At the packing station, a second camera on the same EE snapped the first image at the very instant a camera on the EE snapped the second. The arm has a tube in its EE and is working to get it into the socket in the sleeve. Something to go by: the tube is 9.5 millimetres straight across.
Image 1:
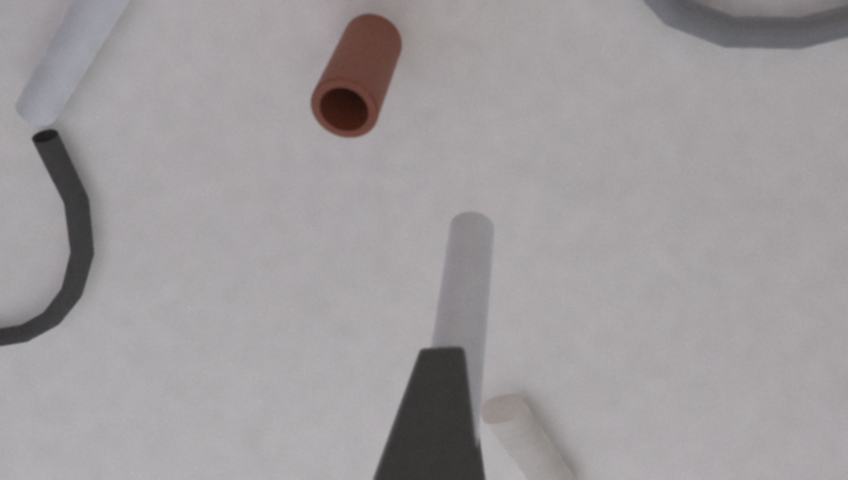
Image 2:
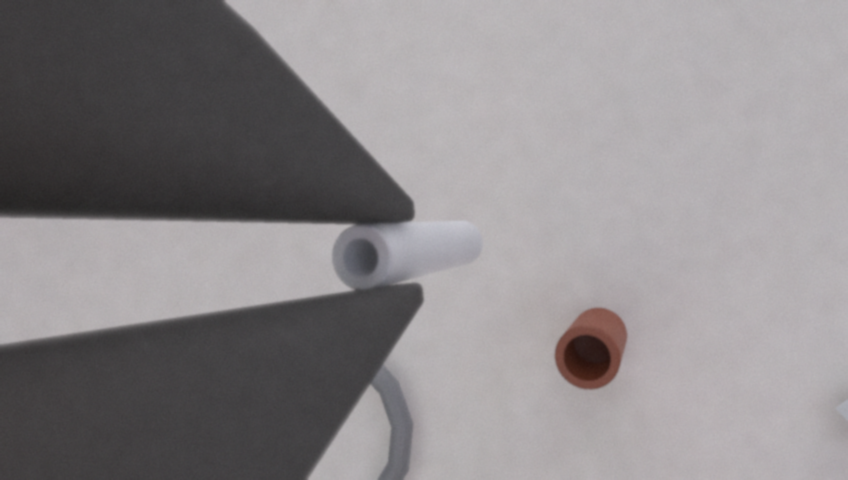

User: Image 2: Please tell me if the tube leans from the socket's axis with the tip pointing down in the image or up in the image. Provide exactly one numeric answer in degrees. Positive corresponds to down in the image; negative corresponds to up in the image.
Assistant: 0
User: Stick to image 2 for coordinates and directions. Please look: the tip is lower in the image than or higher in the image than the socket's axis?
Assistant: Higher
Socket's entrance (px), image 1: [344, 109]
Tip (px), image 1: [472, 229]
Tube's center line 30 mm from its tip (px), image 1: [459, 340]
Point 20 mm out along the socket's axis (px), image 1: [318, 170]
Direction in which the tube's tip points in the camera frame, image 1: [0.12, -0.66, 0.74]
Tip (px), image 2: [461, 243]
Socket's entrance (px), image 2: [586, 357]
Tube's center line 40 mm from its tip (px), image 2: [388, 253]
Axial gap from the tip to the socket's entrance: 5.8 mm
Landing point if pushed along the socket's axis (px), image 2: [468, 242]
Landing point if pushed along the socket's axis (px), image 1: [474, 211]
